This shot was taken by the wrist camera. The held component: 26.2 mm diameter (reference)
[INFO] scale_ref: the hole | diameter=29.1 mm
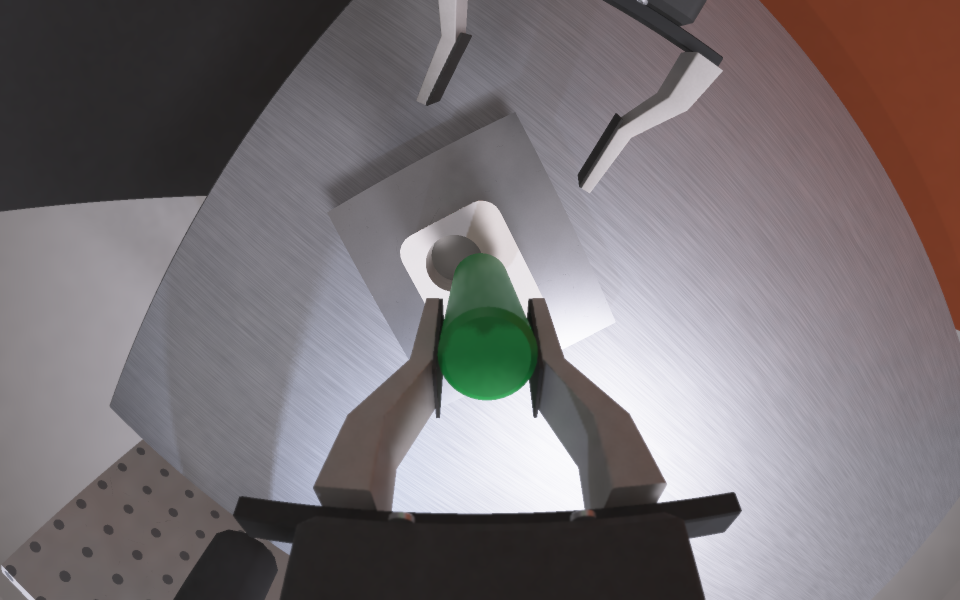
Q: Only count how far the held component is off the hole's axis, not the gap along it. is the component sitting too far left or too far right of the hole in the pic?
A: too far right
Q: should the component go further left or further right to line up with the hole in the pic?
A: further left
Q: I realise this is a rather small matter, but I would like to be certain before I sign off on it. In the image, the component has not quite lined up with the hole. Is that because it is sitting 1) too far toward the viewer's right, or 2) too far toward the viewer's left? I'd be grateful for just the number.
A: 1
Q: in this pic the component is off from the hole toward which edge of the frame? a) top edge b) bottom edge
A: b
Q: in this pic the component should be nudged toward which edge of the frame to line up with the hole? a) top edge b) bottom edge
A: a
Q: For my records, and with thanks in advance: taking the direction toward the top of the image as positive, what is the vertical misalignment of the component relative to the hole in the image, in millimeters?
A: -6.1 mm
